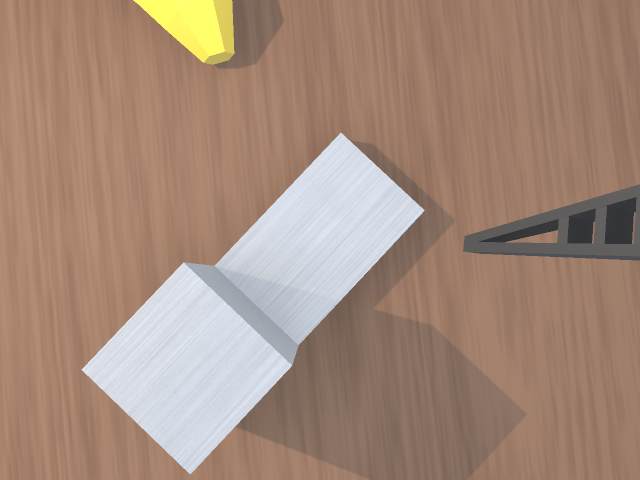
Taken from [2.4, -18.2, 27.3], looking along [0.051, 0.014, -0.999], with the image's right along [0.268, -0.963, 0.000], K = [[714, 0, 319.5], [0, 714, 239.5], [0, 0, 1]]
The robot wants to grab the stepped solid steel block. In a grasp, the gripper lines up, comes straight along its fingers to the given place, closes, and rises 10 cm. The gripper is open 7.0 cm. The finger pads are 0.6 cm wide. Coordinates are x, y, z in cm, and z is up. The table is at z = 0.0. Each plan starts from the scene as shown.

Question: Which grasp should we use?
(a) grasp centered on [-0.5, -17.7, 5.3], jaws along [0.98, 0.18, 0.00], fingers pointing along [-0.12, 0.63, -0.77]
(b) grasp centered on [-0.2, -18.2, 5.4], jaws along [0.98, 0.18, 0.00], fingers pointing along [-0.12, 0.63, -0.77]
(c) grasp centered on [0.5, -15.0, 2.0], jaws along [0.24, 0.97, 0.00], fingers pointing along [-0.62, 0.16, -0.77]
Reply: (c)
